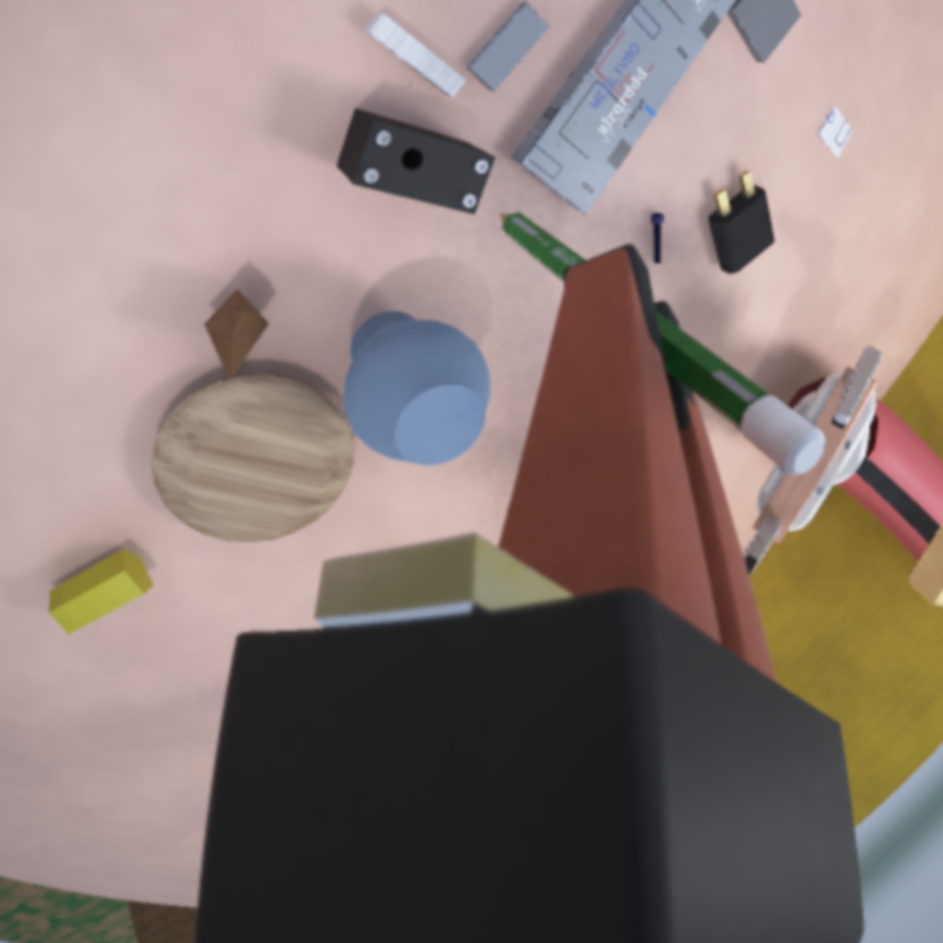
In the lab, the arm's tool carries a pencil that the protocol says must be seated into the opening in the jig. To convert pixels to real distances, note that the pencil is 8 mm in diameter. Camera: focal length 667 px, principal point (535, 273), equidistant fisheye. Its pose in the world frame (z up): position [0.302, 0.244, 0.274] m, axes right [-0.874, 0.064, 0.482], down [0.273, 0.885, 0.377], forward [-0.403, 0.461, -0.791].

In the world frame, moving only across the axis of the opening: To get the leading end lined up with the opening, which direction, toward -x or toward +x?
+x

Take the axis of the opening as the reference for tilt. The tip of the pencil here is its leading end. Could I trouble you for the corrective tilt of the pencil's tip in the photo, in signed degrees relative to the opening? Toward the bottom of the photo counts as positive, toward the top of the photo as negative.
-3°

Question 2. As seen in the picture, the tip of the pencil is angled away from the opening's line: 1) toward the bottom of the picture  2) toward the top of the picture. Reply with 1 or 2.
1

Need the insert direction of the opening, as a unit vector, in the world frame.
[0.00, 0.00, -1.00]

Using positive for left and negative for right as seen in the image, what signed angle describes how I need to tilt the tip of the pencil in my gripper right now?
5°

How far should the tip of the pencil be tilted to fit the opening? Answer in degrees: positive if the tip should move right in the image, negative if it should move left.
-5°

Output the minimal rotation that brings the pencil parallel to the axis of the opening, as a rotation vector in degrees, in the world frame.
[-3, -5, 0]

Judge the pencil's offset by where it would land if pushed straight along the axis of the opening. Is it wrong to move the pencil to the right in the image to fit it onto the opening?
Yes

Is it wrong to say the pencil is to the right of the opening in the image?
No

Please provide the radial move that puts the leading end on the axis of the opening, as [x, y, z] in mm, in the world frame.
[1.8, 0.7, 0.0]
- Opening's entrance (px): (412, 159)
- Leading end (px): (501, 214)
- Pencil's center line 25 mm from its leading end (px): (534, 240)
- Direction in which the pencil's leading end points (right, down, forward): [-0.40, -0.35, 0.85]
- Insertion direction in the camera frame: [-0.48, -0.38, 0.79]
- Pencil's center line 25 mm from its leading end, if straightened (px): (542, 243)
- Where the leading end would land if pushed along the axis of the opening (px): (416, 156)
